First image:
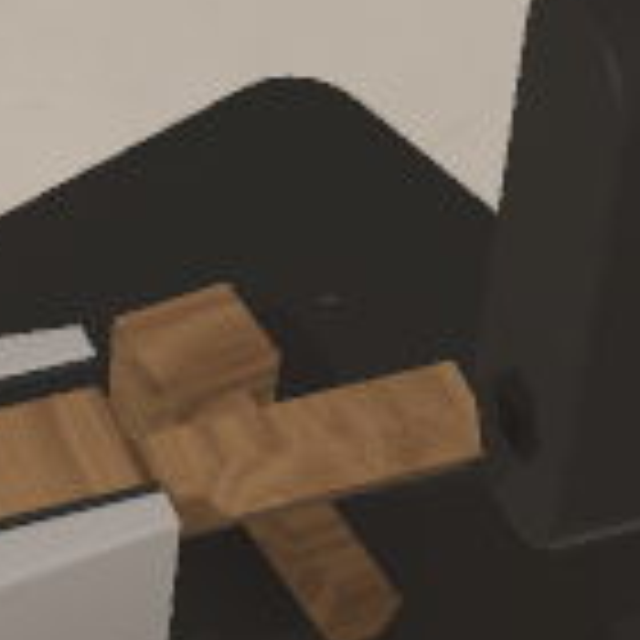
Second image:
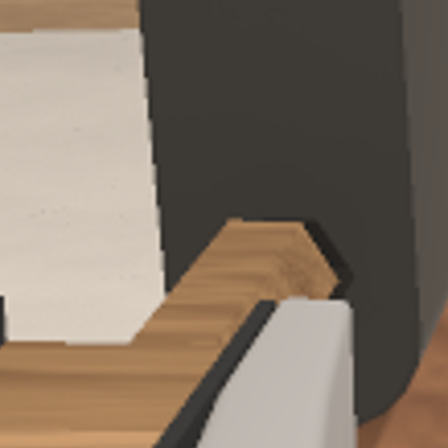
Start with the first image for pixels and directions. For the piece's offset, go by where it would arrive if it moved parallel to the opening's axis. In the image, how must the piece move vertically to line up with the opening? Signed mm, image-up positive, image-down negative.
-1.4 mm
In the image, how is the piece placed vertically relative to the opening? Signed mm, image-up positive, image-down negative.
+1.4 mm
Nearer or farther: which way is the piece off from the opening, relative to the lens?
Nearer
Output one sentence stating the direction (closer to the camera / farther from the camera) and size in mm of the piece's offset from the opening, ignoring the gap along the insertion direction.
The piece is 1.8 mm closer to the camera.
